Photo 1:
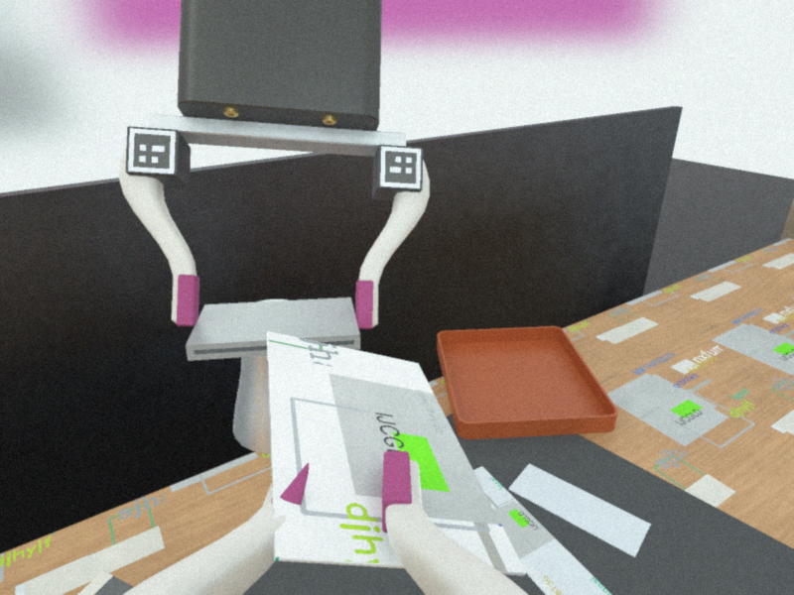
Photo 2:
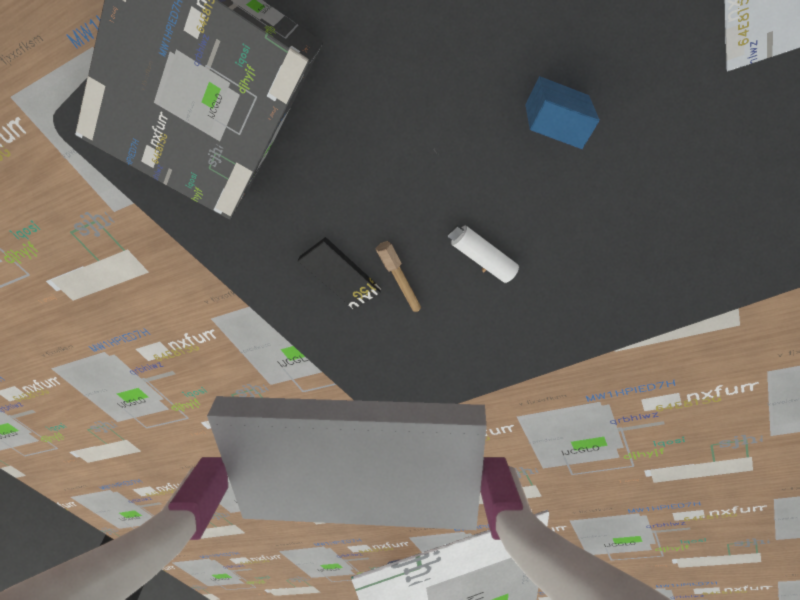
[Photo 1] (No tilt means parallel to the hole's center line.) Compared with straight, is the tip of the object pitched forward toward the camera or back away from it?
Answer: The tip is pitched forward toward the camera.

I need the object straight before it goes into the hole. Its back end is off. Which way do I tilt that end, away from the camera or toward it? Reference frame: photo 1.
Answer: Toward the camera.

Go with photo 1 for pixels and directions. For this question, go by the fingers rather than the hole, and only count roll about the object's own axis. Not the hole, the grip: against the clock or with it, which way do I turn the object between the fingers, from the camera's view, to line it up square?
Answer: against

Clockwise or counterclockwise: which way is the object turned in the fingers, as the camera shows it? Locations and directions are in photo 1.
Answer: clockwise

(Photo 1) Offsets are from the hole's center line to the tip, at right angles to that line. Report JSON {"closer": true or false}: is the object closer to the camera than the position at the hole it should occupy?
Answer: {"closer": true}

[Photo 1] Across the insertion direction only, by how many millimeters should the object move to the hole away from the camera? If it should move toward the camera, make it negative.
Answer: +2.2 mm

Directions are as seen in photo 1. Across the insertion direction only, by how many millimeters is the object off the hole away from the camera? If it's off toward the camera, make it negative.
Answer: -2.2 mm

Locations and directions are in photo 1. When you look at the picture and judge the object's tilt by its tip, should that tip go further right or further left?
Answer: The tip should go further right.

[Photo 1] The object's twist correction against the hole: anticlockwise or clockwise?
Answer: The twist correction is anticlockwise.

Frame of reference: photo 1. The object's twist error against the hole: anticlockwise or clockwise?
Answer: The twist error is clockwise.

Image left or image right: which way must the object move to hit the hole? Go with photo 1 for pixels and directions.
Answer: Image left

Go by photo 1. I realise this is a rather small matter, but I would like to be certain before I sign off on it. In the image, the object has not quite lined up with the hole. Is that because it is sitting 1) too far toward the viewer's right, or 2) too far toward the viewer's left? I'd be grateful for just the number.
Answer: 1
